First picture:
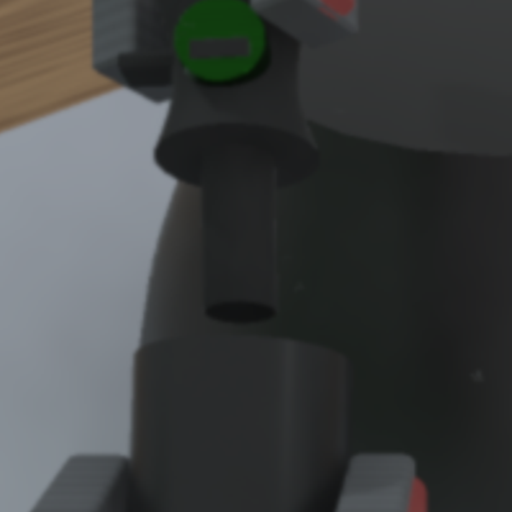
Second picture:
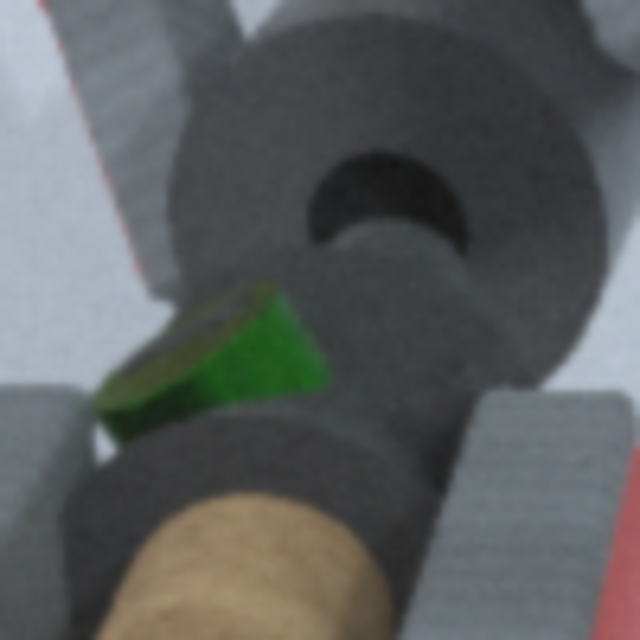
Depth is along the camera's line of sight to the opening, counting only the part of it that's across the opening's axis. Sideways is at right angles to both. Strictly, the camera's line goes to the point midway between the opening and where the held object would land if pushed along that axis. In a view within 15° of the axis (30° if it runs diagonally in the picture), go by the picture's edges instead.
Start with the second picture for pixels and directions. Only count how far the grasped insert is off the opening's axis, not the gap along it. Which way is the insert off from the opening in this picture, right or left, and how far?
Right, 1.8 mm

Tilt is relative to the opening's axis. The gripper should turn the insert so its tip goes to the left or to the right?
So the tip goes to the right.

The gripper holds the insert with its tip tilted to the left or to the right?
The tip is tilted to the left.
